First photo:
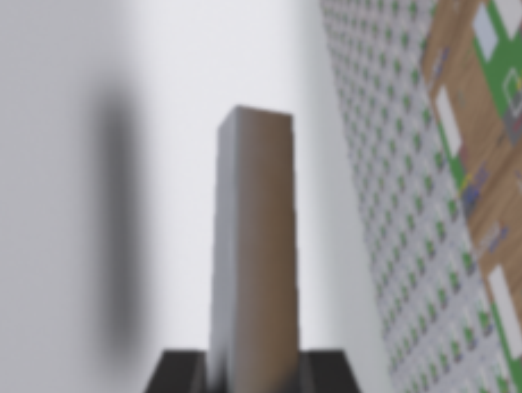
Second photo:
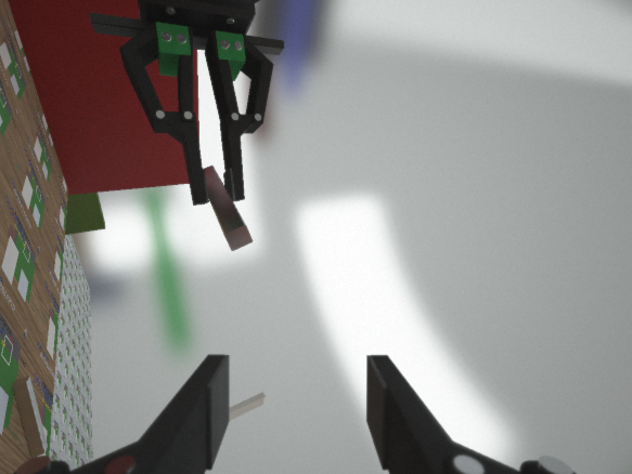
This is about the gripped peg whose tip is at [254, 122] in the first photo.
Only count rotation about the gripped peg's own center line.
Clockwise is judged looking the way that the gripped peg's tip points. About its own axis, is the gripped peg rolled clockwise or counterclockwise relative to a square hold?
Clockwise
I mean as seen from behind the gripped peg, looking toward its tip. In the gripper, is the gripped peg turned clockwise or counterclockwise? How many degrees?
Clockwise, 21°
